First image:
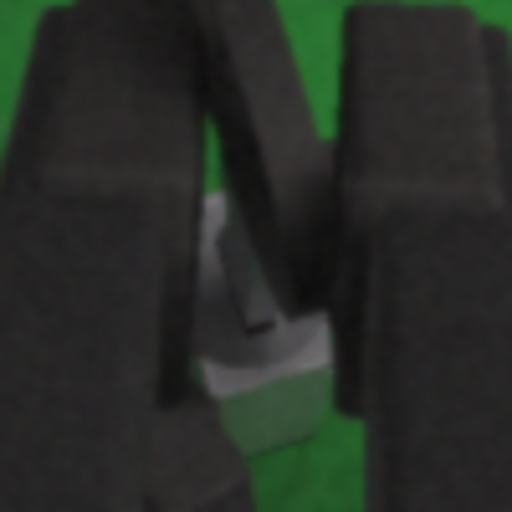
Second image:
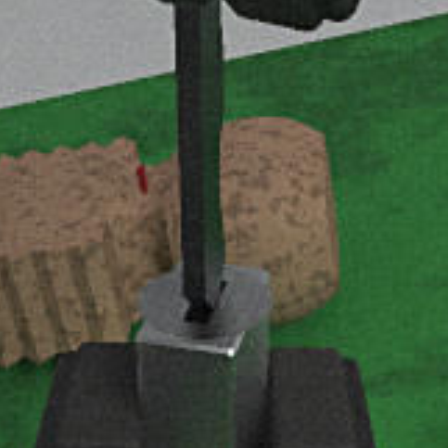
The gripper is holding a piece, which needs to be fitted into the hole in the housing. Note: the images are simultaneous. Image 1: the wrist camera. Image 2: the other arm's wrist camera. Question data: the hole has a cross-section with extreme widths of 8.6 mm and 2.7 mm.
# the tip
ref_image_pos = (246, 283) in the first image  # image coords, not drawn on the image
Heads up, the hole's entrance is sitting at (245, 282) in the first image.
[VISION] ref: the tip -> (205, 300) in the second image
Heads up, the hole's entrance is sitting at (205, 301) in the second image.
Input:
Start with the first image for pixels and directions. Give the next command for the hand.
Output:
It's lined up and straight, so slide it straight in.

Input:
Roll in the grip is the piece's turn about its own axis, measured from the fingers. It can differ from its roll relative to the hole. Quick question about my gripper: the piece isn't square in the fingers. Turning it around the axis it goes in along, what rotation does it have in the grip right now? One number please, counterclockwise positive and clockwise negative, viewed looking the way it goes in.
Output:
20°

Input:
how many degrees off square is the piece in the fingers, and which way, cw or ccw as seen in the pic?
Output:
20° ccw
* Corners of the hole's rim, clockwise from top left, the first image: (214, 238), (246, 229), (277, 327), (245, 337)
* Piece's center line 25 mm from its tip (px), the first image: (250, 200)
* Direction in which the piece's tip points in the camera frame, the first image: [-0.05, 0.37, 0.93]
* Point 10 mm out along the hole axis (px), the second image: (203, 217)
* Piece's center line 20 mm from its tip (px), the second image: (202, 125)
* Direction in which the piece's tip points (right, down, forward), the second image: [-0.01, 0.84, 0.54]
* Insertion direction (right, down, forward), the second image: [-0.01, 0.84, 0.54]
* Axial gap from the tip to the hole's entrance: 0.2 mm
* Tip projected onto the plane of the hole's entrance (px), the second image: (205, 301)
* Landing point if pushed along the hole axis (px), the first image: (246, 283)
